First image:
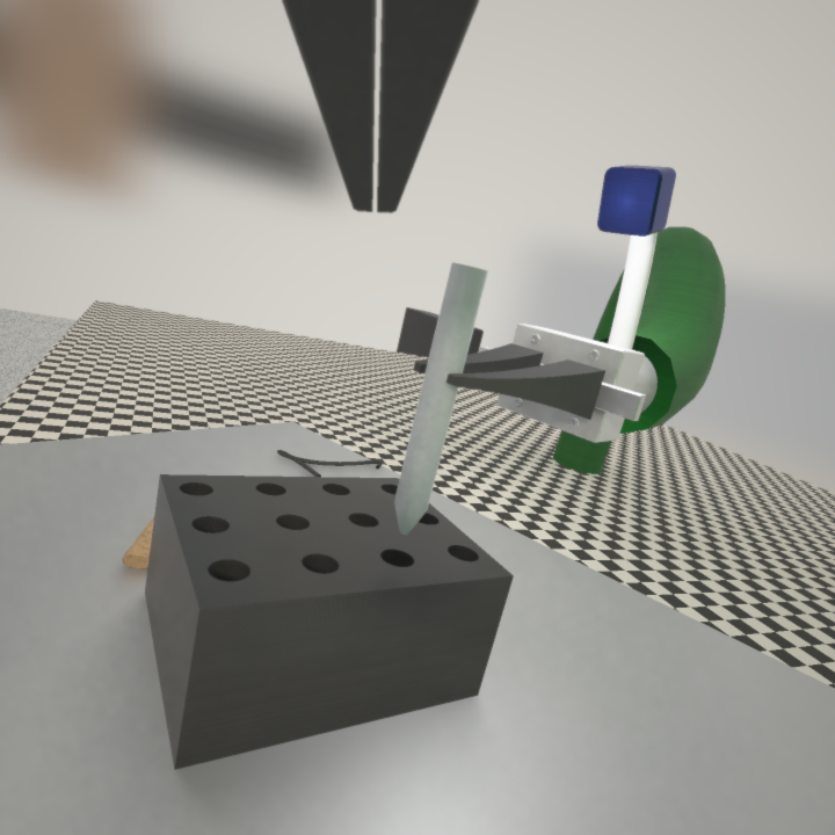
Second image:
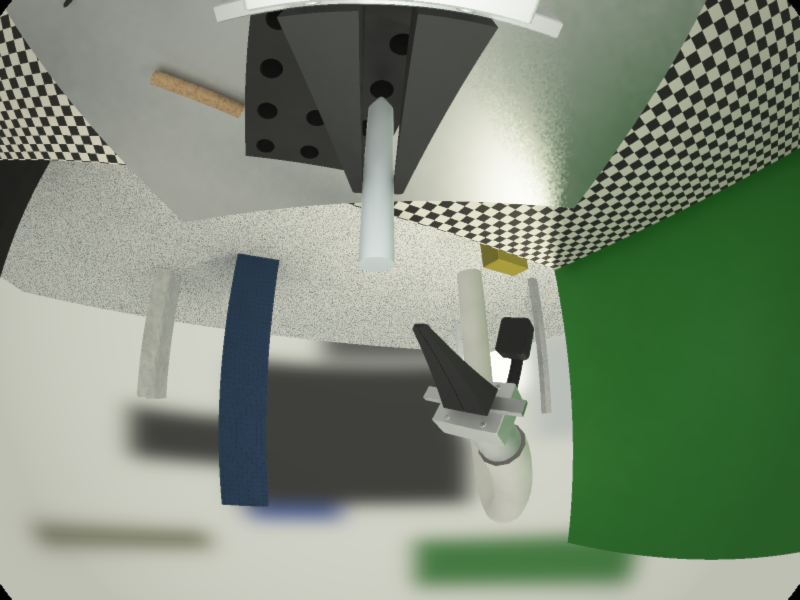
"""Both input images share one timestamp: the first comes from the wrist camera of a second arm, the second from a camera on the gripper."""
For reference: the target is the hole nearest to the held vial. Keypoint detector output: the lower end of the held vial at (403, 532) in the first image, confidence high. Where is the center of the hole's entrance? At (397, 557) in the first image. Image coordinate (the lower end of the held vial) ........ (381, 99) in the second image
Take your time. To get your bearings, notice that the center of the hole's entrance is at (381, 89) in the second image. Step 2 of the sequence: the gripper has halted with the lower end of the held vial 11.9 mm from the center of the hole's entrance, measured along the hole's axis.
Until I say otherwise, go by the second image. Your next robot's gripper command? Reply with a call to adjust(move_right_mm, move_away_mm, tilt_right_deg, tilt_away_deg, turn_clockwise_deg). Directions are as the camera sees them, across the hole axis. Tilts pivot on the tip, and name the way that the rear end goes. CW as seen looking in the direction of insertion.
adjust(0.0, 0.3, 0, 0, 0)
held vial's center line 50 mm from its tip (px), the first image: (431, 421)
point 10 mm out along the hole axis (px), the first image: (402, 537)
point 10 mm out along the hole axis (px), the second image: (381, 97)
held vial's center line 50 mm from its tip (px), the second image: (379, 153)
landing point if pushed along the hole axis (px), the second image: (381, 89)
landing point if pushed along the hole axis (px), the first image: (397, 557)
